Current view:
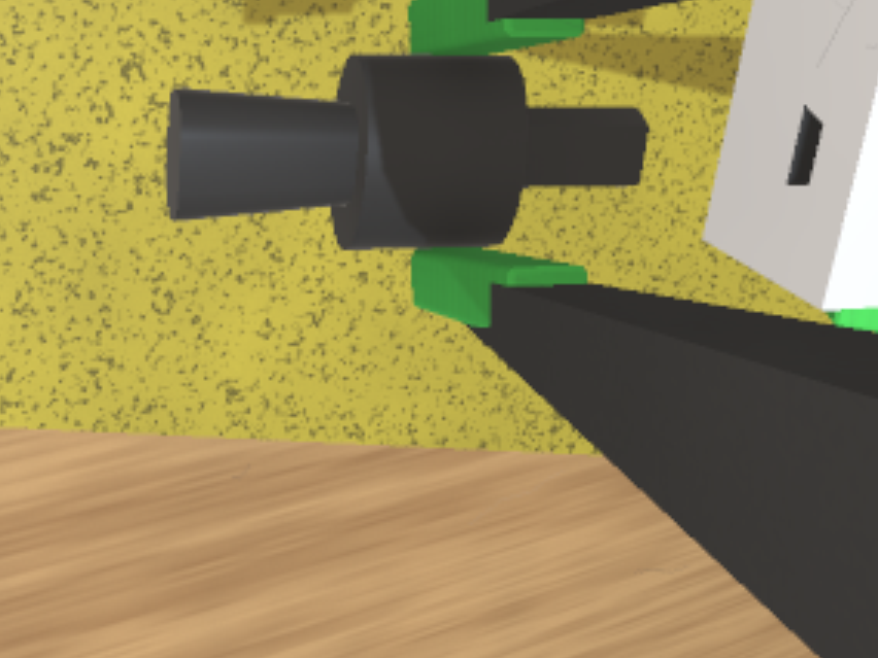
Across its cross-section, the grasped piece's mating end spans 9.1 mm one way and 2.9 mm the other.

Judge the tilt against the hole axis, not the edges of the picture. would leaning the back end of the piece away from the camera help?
no

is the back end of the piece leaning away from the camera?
yes
